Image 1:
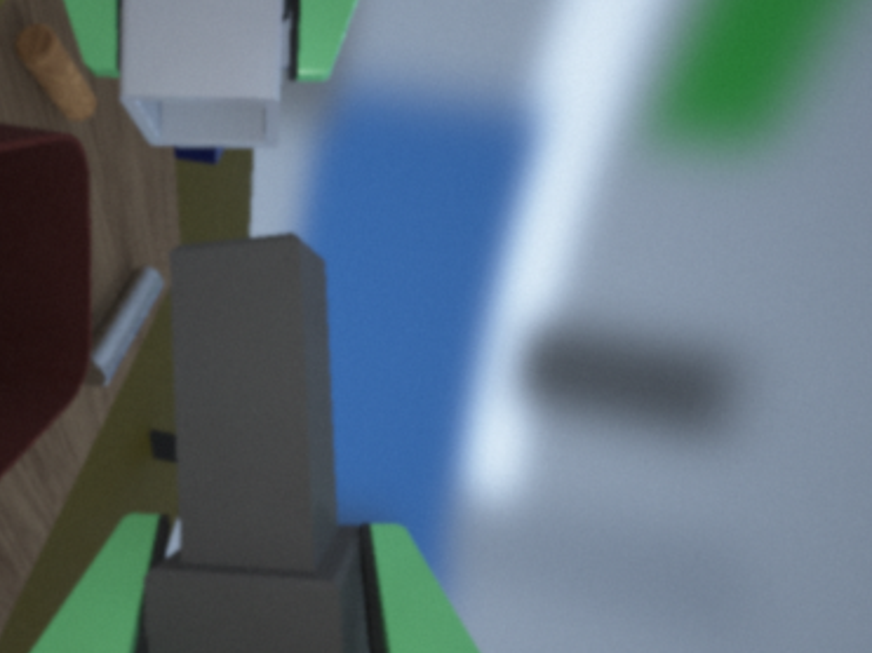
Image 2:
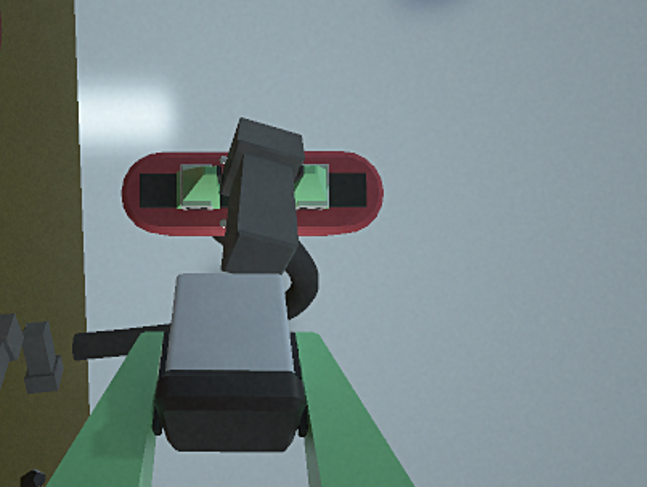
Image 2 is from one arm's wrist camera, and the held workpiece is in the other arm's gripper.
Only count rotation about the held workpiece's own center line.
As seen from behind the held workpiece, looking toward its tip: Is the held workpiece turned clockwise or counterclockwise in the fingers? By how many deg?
16° counterclockwise
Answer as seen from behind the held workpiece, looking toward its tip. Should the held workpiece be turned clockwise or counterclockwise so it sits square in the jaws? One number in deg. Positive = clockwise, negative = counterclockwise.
16
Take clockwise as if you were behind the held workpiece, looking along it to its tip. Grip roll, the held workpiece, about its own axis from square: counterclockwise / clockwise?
Counterclockwise
